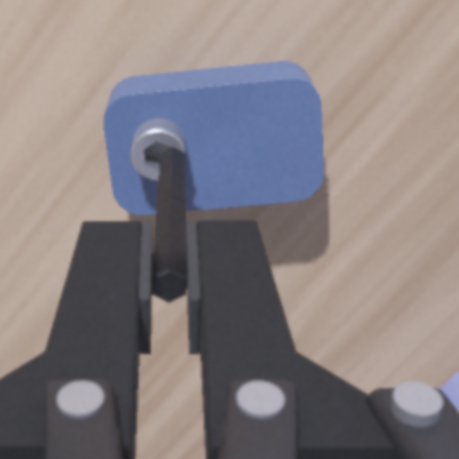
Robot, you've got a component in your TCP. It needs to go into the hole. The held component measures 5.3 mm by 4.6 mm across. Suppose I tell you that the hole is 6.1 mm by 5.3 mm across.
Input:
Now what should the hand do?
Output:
Twist the component 6° counterclockwise, as seen from its back end. Shift the component 2.7 mm left and 0.6 mm farther from the camera. Then slide it straight in.

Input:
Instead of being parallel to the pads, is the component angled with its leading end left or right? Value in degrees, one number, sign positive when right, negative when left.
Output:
1
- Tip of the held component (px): [172, 159]
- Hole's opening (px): [158, 156]
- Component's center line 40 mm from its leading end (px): [169, 255]
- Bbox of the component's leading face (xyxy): [160, 146, 185, 171]
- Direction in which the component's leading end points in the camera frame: [0.05, -0.37, 0.93]
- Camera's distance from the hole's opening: 16.3 cm
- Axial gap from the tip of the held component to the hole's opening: 2.9 mm
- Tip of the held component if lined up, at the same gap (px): [157, 161]
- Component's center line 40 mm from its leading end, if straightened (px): [170, 254]
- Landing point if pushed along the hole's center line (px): [172, 153]
